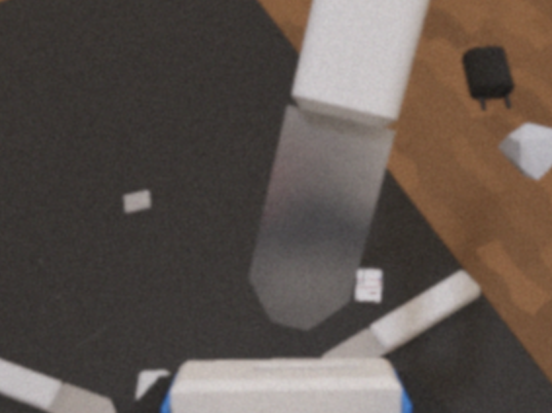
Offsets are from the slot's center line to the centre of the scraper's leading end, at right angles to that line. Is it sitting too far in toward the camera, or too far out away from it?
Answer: Too far in toward the camera

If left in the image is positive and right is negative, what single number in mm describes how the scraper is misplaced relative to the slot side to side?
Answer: +3.4 mm

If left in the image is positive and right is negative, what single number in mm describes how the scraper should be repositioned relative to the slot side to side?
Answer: -3.4 mm

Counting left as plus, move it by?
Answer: -3.4 mm

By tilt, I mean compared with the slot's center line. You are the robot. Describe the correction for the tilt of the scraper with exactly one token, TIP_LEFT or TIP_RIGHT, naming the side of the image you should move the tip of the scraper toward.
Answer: TIP_RIGHT

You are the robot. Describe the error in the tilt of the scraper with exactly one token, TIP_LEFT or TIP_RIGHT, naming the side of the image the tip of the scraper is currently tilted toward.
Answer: TIP_LEFT

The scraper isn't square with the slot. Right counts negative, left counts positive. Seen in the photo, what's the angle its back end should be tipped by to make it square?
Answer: 14.1°
